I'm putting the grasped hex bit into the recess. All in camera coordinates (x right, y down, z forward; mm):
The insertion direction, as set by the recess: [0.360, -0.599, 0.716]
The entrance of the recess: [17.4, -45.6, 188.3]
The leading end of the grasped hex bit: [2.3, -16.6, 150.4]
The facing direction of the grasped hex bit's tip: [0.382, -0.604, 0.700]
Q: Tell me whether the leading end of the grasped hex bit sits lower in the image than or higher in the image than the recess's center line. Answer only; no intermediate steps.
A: higher

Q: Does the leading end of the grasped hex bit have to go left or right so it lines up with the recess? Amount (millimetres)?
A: 3.1 mm left

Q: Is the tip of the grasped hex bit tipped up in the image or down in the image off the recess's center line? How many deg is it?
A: 1 degree up

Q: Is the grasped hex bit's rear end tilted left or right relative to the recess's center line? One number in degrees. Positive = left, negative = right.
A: 1
